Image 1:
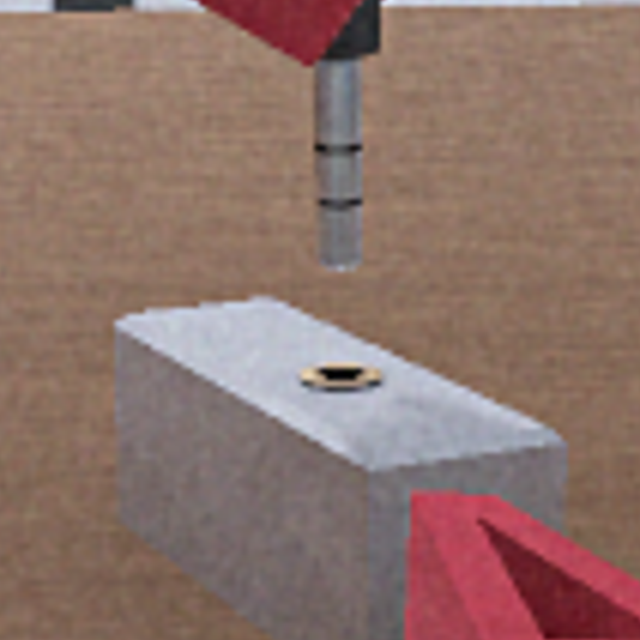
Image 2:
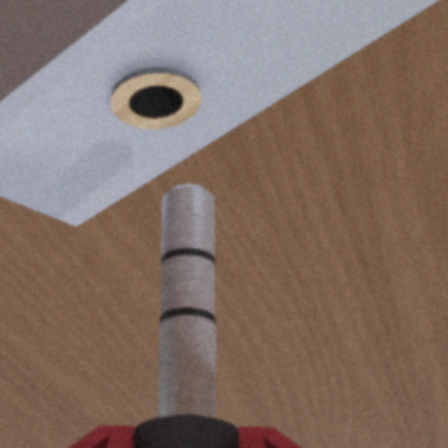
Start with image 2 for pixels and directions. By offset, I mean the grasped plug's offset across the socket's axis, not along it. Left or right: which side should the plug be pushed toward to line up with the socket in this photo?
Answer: left
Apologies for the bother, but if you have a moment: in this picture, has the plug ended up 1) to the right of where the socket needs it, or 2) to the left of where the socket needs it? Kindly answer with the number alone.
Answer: 1
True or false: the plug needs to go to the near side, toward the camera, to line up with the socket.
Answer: False
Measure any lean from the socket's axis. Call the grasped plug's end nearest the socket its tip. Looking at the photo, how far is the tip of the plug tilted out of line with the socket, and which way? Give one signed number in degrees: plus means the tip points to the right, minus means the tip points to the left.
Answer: 5°
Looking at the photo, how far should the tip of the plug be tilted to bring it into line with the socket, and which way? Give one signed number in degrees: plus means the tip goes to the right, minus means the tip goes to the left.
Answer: -5°
